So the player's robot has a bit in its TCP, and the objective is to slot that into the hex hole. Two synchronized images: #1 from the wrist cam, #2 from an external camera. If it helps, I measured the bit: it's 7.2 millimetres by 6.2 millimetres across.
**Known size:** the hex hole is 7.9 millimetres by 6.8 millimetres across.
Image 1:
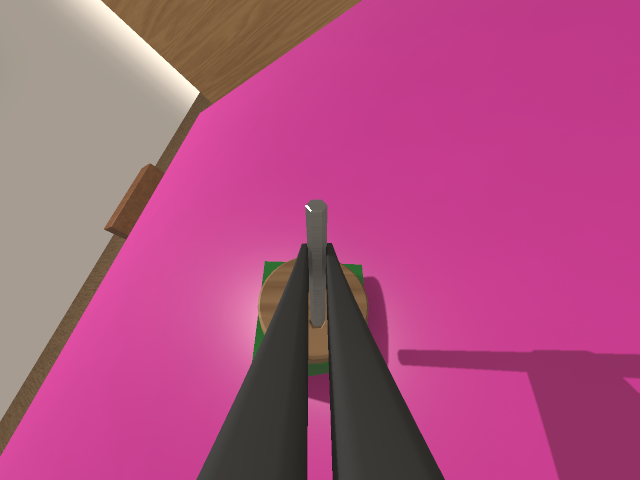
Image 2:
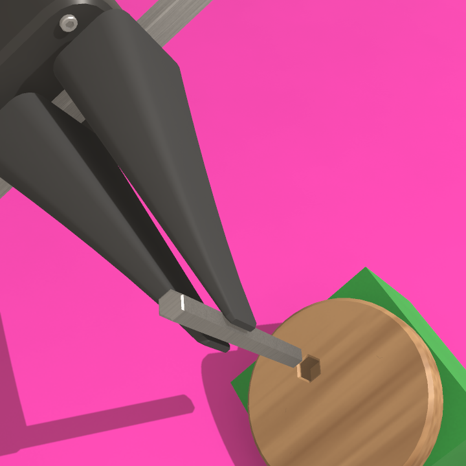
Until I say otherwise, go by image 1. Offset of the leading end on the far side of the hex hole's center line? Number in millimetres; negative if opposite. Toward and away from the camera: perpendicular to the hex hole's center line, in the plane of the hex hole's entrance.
-3

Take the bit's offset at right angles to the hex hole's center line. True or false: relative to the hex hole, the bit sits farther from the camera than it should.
False

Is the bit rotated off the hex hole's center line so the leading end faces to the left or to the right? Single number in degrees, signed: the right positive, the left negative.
5

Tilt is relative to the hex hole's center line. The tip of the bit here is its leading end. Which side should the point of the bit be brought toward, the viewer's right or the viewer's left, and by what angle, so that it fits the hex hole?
The viewer's left, 5°

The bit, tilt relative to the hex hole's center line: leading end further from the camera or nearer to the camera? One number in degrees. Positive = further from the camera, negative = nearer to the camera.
-6
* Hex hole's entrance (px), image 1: (317, 321)
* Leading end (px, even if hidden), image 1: (317, 320)
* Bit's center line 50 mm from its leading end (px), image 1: (317, 257)
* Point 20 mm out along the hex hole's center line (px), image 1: (319, 305)
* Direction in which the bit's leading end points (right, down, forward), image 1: [-0.01, 0.68, 0.73]
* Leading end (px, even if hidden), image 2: (292, 356)
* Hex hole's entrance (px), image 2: (308, 368)
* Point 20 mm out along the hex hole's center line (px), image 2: (278, 355)
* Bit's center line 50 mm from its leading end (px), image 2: (222, 326)
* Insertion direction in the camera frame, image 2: [0.53, 0.34, 0.78]
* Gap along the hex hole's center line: 8 mm
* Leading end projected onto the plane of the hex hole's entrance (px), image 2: (304, 361)
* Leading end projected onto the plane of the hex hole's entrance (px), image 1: (317, 326)

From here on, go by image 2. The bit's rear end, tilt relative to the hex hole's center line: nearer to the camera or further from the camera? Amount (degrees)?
Nearer, 8°

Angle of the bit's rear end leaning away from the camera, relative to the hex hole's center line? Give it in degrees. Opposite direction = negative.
-8

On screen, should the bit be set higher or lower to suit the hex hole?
lower

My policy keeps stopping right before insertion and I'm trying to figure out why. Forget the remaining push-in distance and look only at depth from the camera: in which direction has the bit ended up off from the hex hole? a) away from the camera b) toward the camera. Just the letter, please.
a

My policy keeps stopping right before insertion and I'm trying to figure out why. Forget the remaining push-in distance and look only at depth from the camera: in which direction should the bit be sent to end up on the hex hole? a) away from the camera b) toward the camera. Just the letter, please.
b
